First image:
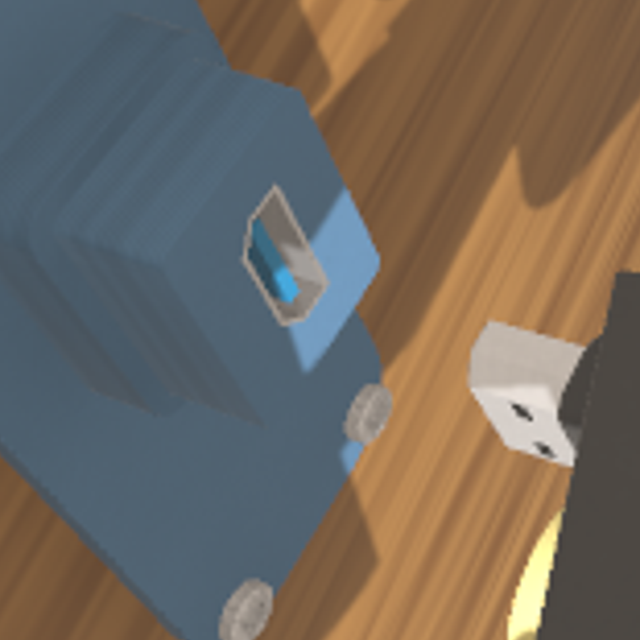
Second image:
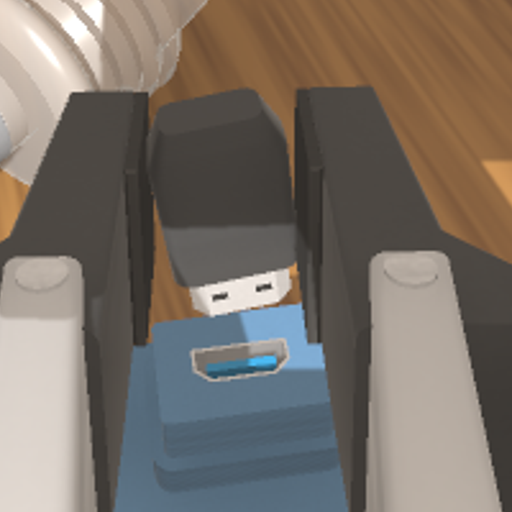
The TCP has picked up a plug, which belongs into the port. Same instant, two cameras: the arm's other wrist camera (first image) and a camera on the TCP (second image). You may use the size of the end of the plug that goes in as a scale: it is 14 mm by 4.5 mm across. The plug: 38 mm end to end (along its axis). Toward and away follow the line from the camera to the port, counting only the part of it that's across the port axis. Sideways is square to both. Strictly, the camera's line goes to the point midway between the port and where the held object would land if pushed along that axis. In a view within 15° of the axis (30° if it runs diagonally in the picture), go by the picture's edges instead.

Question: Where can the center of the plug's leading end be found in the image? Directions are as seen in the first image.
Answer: (499, 390)
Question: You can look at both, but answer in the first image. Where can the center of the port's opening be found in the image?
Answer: (283, 264)
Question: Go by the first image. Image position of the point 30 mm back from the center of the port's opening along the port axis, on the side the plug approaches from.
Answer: (611, 375)
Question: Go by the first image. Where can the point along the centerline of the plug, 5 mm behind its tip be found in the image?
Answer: (556, 407)
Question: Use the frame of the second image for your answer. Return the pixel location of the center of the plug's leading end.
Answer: (242, 296)
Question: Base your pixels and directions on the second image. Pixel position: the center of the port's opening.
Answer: (241, 360)
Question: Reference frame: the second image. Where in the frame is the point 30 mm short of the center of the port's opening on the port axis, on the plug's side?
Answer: (238, 239)
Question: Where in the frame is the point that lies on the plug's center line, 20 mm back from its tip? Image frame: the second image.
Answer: (225, 206)
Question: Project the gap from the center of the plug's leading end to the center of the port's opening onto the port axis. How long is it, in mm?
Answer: 22.5 mm
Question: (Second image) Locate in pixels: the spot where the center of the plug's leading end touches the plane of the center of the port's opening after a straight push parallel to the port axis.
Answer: (244, 384)
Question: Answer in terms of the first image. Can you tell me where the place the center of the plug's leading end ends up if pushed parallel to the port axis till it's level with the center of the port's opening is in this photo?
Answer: (253, 304)
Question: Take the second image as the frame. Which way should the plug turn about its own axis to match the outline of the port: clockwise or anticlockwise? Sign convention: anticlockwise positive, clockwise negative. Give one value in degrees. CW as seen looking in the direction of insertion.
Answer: -1
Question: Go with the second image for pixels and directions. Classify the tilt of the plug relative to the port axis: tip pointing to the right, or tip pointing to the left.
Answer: Right
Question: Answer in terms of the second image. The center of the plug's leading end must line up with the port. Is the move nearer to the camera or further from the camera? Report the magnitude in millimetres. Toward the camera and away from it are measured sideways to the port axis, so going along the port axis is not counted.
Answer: 4.0 mm further
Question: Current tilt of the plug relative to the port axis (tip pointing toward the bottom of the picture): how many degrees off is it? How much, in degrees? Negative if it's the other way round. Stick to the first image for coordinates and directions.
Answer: +2
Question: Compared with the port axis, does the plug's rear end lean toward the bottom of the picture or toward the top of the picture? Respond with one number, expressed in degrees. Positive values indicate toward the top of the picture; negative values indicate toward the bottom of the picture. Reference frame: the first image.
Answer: +2
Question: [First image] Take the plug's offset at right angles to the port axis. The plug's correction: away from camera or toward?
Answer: Away from the camera.
